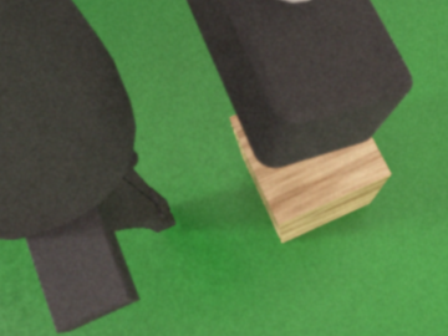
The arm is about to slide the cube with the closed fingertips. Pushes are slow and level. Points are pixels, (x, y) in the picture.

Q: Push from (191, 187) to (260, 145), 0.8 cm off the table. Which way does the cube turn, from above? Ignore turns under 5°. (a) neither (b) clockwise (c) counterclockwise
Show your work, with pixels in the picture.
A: In the picture, it goes mostly right.
The center of mass is at (307, 164). Projected to the push's height, it's at (306, 175).
The push's line passes above the center of mass.
Pushing right, above the center of mass, turns it clockwise.
Answer: b
